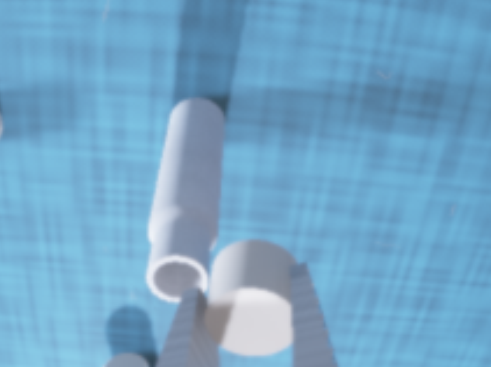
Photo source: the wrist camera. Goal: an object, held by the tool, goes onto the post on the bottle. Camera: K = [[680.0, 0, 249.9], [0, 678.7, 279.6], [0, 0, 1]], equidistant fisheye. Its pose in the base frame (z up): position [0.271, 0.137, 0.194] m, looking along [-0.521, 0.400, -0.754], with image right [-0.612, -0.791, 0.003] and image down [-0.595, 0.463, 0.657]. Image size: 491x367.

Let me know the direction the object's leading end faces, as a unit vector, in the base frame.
[-0.04, -0.07, -1.00]
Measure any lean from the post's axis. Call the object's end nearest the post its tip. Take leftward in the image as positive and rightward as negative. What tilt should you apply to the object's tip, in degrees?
4°
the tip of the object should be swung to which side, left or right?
left
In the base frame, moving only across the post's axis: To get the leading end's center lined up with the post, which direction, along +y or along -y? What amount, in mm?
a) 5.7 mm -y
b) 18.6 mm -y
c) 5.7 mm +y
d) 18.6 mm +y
d
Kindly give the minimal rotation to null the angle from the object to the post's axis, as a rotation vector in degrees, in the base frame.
[4, -2, 0]
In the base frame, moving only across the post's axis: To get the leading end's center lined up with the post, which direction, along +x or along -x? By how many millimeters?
5.4 mm +x
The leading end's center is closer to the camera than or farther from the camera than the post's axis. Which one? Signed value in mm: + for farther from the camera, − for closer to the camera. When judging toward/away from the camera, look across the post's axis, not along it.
-8.4
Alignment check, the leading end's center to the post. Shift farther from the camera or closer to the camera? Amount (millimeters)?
8.4 mm farther
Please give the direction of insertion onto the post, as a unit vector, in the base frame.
[0.00, 0.00, -1.00]
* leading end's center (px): [256, 273]
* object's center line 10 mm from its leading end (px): [253, 305]
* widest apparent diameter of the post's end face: 62 px
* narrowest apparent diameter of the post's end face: 46 px
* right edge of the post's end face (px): [208, 281]
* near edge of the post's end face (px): [177, 256]
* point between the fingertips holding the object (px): [252, 292]
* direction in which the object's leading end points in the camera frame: [0.08, -0.67, 0.74]
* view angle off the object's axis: 41 degrees
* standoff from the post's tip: 5.8 mm
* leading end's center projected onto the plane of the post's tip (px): [256, 255]
